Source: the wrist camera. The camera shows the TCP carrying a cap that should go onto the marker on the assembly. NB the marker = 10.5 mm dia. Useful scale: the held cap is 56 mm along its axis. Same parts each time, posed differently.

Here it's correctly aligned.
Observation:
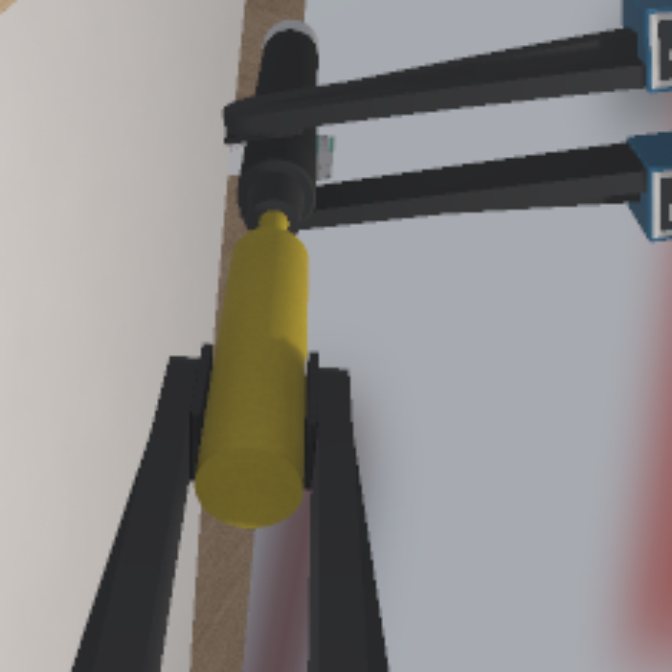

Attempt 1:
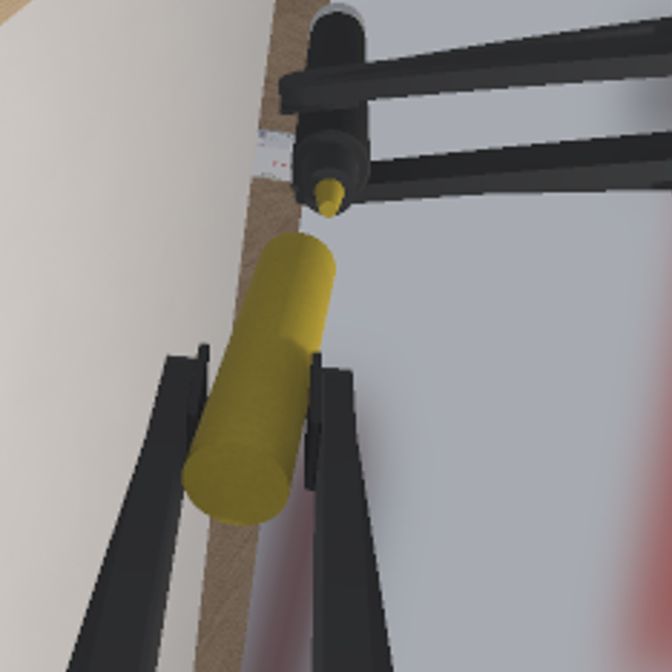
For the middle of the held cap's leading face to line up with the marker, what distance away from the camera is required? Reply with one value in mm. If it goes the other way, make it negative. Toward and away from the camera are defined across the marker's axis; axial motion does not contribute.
-6.3
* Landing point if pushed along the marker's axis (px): x=300, y=240

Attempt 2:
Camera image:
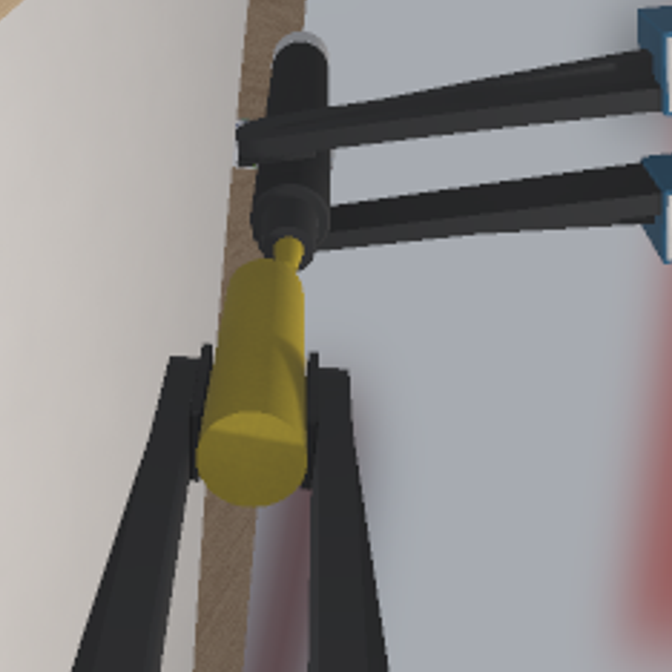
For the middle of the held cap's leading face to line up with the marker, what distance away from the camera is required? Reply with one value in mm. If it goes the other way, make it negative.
-2.8
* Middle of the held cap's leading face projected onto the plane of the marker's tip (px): x=266, y=282
